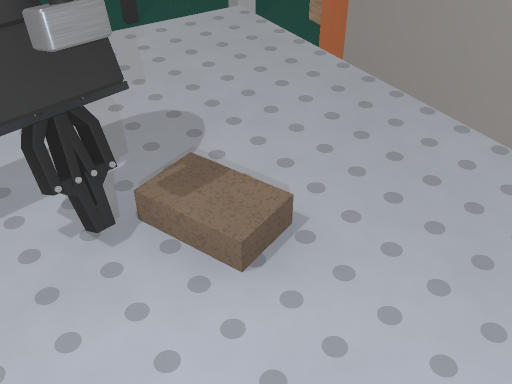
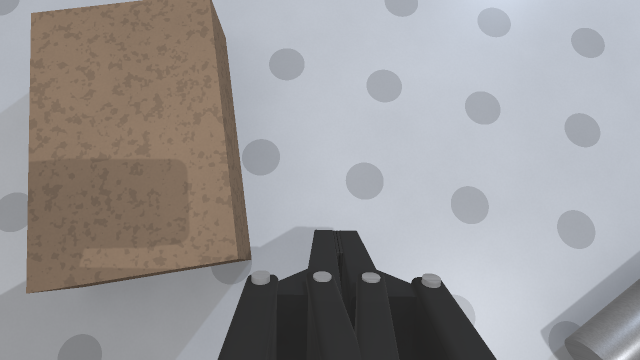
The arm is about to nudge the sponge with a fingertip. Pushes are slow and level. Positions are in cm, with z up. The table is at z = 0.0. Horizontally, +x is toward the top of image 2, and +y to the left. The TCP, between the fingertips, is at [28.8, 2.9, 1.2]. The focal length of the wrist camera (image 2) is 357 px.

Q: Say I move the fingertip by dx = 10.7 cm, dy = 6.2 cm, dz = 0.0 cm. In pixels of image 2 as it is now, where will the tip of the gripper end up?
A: [186, 0]

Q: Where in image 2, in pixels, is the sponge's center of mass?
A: [145, 140]

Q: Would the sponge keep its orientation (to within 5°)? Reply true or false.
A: false

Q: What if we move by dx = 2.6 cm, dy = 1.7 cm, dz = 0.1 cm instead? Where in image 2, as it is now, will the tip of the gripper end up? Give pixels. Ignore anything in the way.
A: [288, 186]

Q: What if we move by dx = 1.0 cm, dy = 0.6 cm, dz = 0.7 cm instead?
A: [317, 229]
